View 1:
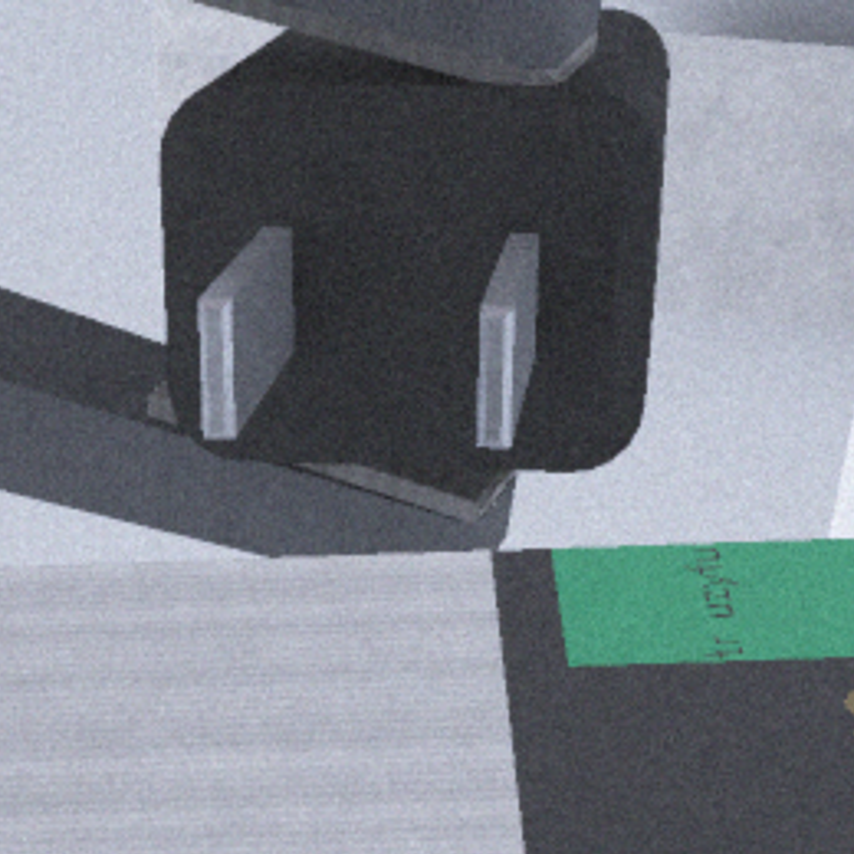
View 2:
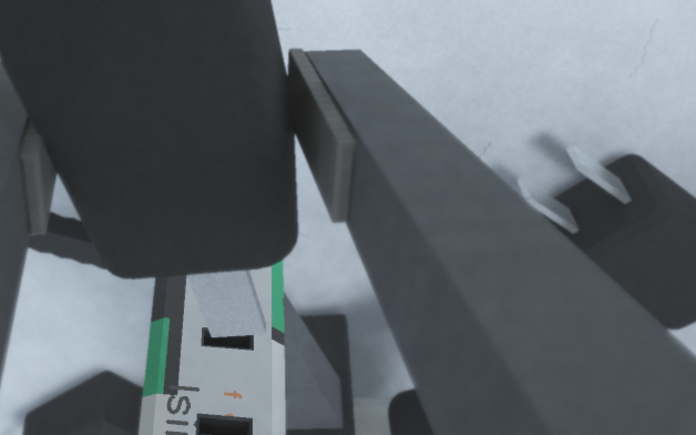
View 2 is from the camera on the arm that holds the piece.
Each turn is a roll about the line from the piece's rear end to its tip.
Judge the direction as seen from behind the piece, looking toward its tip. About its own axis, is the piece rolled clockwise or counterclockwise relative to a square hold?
clockwise

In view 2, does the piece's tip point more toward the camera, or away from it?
away

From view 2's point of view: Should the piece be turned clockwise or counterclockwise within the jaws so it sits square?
counterclockwise
